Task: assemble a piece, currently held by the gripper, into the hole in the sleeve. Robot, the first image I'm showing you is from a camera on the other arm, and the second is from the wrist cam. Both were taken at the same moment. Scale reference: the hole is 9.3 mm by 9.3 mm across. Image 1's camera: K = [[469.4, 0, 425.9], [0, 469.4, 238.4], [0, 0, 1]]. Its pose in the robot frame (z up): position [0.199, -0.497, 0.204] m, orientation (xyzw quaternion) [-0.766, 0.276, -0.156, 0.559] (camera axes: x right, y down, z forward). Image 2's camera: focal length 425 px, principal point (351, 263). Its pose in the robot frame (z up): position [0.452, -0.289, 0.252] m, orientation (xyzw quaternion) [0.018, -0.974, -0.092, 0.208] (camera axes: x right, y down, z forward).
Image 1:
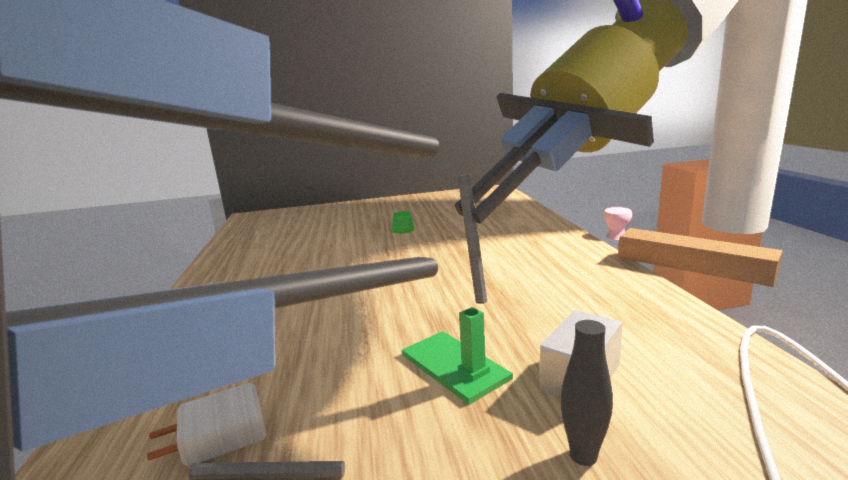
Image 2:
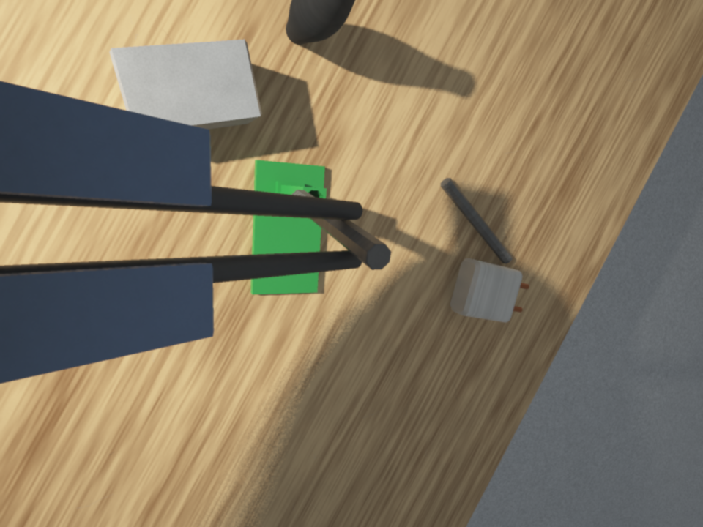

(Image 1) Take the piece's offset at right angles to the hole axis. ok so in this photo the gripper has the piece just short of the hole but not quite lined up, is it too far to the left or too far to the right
too far to the right
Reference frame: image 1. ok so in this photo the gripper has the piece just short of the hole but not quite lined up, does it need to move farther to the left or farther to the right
farther to the left
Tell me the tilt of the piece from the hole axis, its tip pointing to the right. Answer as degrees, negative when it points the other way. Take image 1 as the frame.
6
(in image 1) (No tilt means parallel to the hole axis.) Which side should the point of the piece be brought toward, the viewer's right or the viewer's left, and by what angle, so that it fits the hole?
The viewer's left, 6°
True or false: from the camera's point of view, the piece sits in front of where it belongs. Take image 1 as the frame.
False
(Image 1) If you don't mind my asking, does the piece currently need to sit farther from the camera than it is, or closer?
closer
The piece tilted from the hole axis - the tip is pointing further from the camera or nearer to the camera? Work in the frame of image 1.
nearer
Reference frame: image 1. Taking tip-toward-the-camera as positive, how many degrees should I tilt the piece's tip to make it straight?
-7 degrees
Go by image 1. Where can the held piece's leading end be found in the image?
(481, 302)
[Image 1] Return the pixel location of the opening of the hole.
(471, 312)
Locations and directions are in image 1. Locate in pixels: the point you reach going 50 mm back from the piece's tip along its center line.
(471, 230)
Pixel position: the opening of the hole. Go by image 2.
(314, 199)
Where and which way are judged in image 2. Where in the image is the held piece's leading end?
(299, 198)
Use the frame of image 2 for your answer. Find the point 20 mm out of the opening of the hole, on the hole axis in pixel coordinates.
(328, 202)
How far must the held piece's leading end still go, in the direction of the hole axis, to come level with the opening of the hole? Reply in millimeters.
4.7 mm
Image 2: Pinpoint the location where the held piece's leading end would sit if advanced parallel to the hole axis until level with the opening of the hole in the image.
(296, 197)
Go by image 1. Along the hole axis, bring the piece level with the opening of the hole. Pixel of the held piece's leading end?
(481, 308)
